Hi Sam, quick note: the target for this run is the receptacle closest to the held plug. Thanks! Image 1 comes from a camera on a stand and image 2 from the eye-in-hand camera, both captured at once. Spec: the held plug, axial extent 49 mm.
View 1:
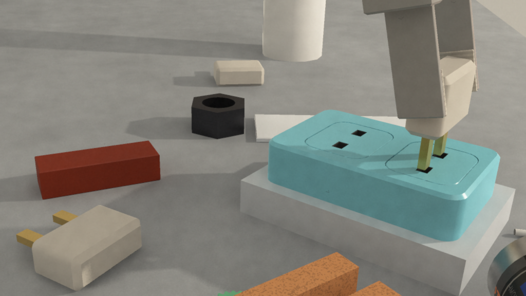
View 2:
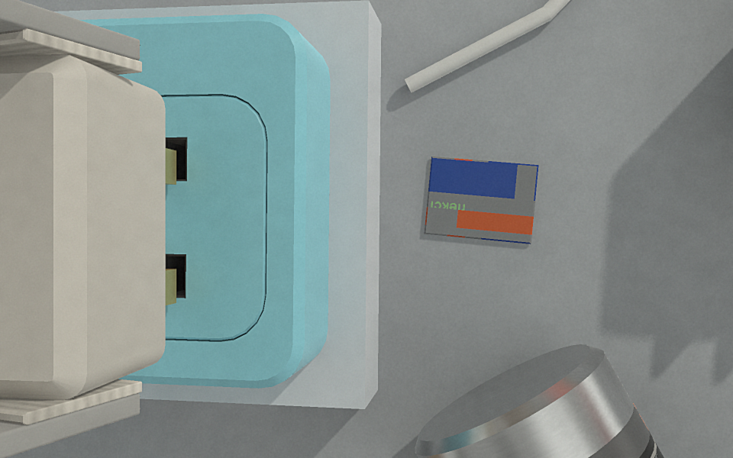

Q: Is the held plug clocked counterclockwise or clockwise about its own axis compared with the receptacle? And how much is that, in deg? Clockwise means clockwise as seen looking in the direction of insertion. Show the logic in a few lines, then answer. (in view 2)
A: Across its tip, its midline runs from (167,302) to (167,151)
Matched to the receptacle, that would run from (166,302) to (168,151)
So it's rolled about 1° counterclockwise
Final answer: counterclockwise, 1 degree
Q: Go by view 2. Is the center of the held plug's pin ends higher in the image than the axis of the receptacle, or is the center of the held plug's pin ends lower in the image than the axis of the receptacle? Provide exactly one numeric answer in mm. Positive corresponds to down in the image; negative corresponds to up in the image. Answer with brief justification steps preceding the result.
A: Tip at (167,226), receptacle at (171,217)
Gap along the axis ≈ 1.3 mm
Pushed straight in, it lands at (170,226)
Its miss has a component of 9.3 px down in the image
Scale that way ≈ 5.3 px/mm
Offset = 9.3 / 5.3 = 1.8 mm
Final answer: +1.8
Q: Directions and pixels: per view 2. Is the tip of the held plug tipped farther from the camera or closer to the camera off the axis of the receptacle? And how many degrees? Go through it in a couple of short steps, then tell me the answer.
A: If it were straight, the held plug would be seen about 23° from end-on
It's seen about 23° from end-on
Its back end leans 23 - 23 = 0°
Final answer: 0 degrees
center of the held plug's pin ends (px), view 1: (431,160)
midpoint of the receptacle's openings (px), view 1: (432,161)
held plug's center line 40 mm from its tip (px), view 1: (443,83)
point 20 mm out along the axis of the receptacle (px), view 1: (438,124)
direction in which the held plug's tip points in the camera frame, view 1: [-0.03, 0.92, 0.40]
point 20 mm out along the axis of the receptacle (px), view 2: (122,216)
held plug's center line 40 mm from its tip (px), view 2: (47,226)
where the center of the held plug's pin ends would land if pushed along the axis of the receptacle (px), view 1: (430,162)
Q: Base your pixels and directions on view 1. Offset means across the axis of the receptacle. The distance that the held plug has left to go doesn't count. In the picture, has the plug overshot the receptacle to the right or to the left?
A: It has overshot to the left.
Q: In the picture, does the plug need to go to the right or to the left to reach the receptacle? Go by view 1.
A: It needs to go to the right.
